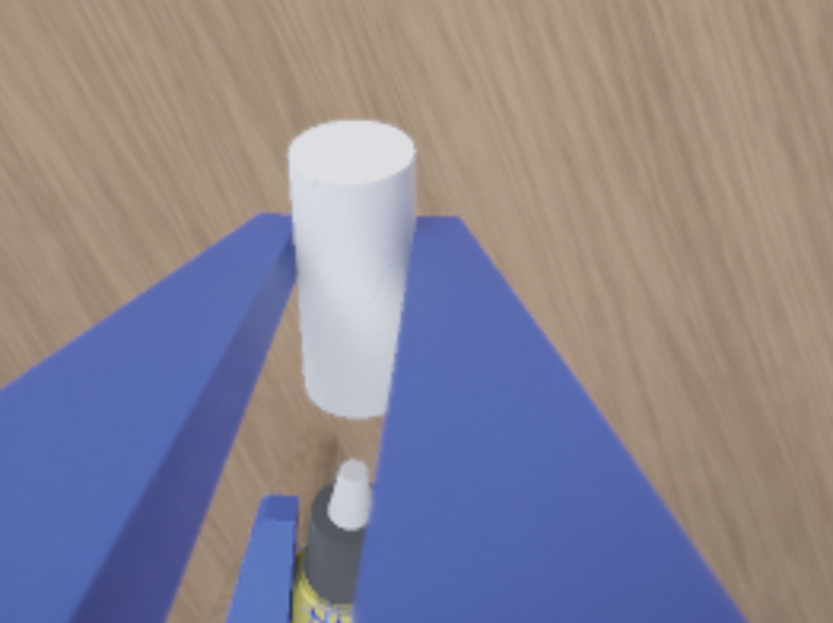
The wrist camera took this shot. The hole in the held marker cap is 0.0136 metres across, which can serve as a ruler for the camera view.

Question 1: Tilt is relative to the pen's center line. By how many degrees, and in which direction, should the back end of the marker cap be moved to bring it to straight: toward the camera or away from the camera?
4°, toward the camera

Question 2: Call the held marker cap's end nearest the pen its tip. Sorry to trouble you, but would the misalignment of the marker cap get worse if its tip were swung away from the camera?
No

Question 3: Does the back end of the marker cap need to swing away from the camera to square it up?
No

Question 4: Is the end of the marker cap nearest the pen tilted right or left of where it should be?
right

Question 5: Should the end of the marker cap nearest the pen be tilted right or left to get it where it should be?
left

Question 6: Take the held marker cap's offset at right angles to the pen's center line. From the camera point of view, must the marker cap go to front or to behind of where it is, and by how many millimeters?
To front, 7 mm
